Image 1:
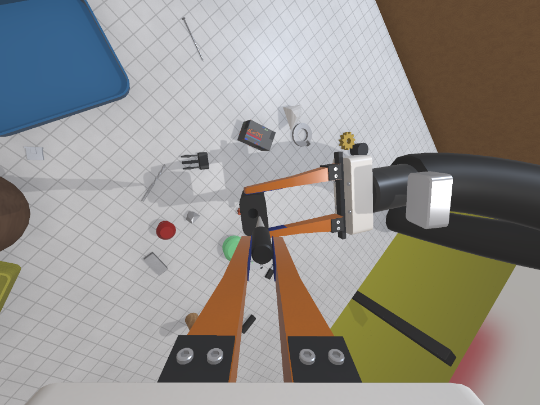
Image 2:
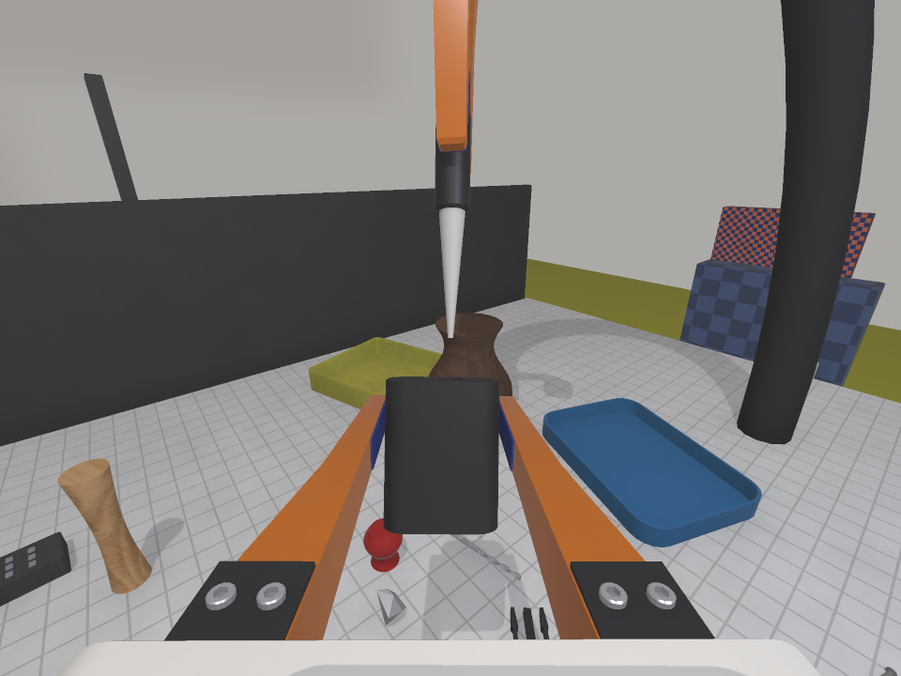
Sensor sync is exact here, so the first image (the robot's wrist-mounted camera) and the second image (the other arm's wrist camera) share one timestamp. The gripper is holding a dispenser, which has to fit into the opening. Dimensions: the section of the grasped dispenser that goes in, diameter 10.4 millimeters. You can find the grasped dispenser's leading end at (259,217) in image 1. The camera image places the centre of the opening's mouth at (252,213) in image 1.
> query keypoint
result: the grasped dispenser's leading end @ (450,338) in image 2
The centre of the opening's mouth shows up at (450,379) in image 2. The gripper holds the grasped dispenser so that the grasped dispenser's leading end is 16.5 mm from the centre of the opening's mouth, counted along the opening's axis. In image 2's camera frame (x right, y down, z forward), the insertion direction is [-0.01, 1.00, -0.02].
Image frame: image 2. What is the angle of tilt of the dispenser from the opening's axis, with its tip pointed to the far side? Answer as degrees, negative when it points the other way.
0

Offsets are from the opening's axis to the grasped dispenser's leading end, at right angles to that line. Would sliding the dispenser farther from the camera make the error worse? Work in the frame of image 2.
No
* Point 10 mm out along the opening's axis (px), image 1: (252,215)
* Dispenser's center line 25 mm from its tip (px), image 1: (260,224)
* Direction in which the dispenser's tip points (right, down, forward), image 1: [-0.06, -0.22, 0.97]
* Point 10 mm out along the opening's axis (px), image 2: (450,354)
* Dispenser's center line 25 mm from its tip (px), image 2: (451,274)
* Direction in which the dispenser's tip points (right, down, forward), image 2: [-0.01, 1.00, -0.02]
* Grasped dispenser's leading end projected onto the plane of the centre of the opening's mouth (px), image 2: (449,380)
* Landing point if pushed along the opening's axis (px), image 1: (259,212)
